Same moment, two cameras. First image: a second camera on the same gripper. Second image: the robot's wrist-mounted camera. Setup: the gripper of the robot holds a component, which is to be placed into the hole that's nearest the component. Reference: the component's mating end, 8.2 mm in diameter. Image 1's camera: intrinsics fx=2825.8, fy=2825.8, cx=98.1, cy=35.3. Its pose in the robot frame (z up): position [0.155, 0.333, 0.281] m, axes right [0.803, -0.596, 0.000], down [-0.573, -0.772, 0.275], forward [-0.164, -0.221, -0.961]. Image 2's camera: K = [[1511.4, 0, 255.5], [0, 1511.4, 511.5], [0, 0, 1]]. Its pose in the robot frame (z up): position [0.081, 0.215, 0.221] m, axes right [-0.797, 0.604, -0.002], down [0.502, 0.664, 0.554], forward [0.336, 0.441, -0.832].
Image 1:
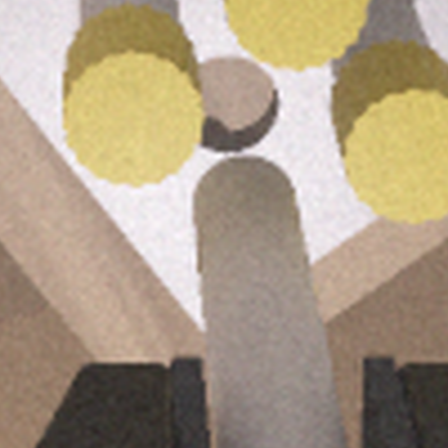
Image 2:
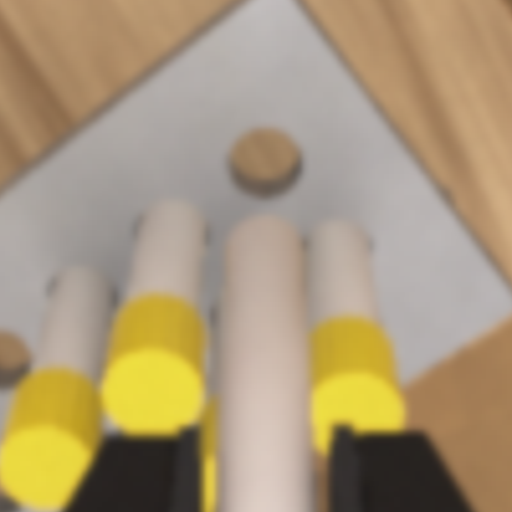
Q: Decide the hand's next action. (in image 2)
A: It's lined up and straight, so slide it straight in.
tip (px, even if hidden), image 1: [243, 199]
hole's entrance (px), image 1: [227, 104]
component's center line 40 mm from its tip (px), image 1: [274, 404]
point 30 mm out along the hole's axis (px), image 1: [245, 221]
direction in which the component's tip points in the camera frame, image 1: [0.00, -0.28, 0.96]
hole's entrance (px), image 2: [265, 163]
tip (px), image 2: [264, 247]
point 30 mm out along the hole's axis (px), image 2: [266, 269]
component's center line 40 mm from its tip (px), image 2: [265, 441]
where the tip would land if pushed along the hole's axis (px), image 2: [263, 163]
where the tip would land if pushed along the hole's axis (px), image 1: [229, 105]
